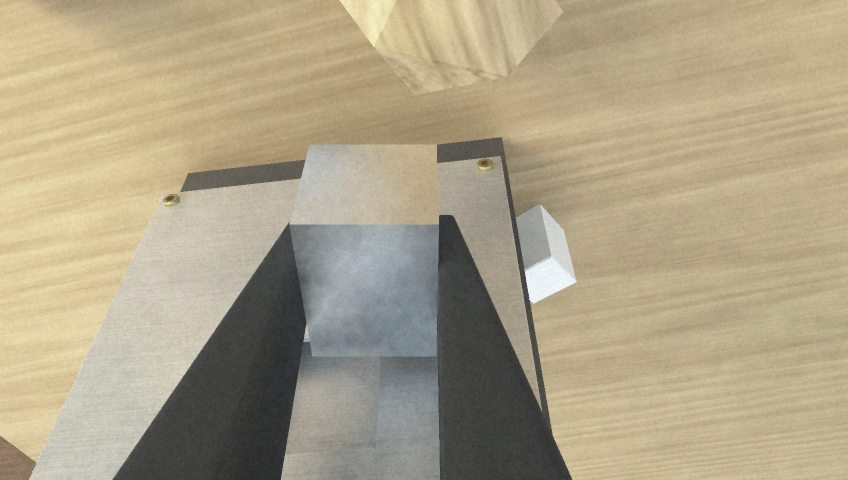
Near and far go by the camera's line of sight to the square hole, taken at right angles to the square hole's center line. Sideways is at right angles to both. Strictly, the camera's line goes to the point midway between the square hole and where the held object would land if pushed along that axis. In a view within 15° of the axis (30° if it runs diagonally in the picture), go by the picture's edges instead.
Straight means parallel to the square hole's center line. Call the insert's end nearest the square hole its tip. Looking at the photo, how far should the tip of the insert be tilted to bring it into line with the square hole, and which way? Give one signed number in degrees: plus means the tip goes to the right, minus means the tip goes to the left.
8.0°
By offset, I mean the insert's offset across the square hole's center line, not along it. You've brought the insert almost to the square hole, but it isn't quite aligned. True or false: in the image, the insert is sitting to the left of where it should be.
False
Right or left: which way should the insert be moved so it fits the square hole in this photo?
left
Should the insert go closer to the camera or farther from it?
Closer
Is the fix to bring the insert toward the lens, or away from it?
Toward the lens, 12 mm.
